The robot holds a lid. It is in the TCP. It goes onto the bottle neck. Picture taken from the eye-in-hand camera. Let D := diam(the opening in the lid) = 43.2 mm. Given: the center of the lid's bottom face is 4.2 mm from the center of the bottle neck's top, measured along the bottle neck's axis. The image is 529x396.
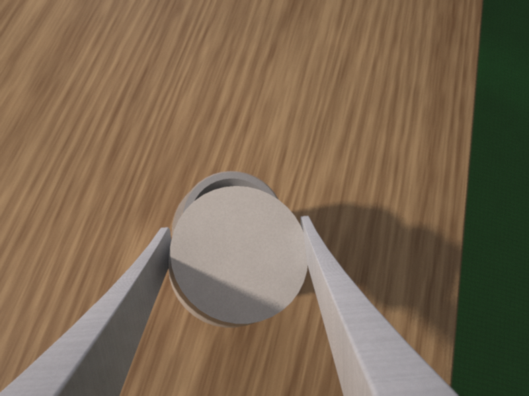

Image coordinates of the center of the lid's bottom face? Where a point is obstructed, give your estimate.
(231, 263)
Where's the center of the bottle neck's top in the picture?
(232, 217)
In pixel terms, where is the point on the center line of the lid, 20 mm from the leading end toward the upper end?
(241, 251)
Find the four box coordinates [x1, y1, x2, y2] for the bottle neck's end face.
[183, 172, 281, 266]
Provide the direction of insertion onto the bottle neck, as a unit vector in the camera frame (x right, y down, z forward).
[-0.11, 0.35, 0.93]
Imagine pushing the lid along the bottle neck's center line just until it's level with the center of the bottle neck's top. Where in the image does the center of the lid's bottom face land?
(230, 265)
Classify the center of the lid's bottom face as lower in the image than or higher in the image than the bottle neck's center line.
Lower
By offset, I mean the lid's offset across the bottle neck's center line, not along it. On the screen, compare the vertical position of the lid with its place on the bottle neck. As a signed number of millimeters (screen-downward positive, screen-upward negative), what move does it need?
-20 mm
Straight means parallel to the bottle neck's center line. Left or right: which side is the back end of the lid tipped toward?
Right
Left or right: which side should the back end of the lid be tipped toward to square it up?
Left
